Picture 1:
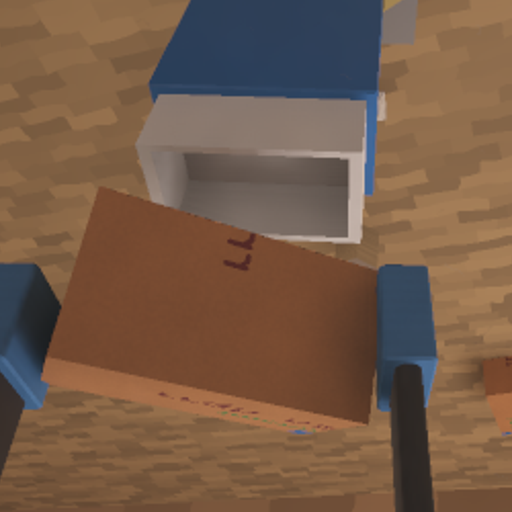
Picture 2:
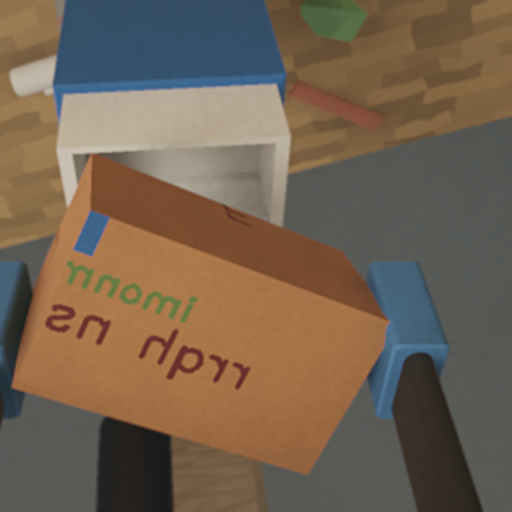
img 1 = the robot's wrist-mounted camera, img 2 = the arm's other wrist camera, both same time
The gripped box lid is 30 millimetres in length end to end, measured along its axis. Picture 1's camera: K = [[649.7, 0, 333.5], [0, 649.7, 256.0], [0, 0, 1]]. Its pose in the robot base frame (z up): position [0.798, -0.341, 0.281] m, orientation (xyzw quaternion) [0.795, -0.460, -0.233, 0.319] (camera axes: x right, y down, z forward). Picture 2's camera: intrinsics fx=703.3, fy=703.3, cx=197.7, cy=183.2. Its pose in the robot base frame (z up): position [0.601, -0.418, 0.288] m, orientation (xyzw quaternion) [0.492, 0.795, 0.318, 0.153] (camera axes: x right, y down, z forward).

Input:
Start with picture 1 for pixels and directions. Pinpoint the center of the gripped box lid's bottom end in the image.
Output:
(229, 258)
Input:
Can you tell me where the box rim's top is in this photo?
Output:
(254, 196)
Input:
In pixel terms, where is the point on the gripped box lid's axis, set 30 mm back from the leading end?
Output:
(198, 400)
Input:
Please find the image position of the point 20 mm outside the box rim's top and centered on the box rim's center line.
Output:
(239, 257)
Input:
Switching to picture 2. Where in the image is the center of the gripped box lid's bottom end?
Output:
(188, 273)
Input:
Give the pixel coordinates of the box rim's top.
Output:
(176, 190)
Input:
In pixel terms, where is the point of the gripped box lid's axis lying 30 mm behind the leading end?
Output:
(209, 353)
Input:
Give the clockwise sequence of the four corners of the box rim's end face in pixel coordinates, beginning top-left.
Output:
(56, 148), (290, 136), (282, 227), (73, 239)
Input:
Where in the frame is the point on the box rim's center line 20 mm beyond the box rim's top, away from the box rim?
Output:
(181, 253)
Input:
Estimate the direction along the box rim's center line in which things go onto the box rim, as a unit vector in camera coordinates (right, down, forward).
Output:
[-0.07, -0.66, 0.75]
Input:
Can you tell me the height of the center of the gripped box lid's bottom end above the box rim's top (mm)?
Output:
23.1 mm
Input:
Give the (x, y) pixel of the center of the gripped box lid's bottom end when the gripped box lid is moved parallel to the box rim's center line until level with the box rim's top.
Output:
(182, 199)
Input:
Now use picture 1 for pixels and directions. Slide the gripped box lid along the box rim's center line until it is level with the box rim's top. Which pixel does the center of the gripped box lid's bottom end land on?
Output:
(247, 187)
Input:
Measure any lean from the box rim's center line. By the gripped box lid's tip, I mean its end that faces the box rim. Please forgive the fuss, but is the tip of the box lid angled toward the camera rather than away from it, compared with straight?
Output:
Yes
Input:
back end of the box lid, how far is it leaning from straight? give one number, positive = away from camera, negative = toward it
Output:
+22°
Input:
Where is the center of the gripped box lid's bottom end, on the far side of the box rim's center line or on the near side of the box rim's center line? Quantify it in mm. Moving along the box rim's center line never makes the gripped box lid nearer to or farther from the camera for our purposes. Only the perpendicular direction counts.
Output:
near side, 2.5 mm
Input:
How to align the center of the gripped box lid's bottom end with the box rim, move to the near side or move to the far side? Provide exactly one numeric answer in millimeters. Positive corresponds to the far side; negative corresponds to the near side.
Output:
2.5
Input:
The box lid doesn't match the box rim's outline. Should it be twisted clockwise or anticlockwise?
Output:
anticlockwise
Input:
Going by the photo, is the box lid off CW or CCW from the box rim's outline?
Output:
It's off 28° CW.
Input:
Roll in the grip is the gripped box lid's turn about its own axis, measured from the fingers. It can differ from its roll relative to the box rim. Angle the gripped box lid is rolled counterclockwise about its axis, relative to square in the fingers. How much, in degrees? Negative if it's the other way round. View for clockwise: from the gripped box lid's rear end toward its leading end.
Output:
-25
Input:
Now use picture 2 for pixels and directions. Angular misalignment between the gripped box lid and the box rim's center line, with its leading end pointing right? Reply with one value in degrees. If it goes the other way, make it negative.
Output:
-5
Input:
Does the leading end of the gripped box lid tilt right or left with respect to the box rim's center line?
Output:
left
